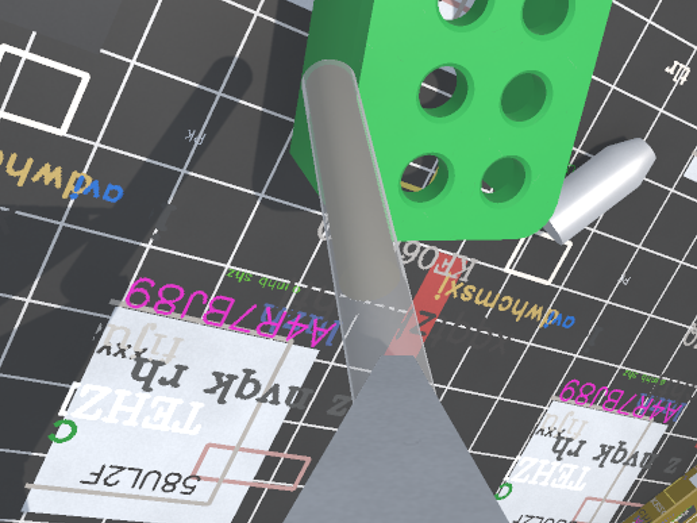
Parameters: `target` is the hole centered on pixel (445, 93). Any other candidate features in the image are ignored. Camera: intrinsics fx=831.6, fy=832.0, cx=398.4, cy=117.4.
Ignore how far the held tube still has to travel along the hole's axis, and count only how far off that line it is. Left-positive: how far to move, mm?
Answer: -28.5 mm

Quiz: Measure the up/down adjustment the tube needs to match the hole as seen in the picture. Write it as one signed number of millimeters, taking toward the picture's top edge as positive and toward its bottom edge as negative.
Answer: -8.2 mm

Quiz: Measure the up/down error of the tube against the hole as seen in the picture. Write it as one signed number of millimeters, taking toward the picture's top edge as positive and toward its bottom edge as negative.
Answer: +8.2 mm

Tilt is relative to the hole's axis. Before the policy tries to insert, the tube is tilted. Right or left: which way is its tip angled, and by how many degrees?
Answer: Right, 11 degrees

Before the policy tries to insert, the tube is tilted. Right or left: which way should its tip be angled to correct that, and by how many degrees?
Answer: Left, 11 degrees

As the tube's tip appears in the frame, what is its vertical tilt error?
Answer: Tip tilted up

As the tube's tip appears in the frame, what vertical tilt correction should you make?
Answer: Tip tilted down

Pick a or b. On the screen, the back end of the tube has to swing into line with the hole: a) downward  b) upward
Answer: b
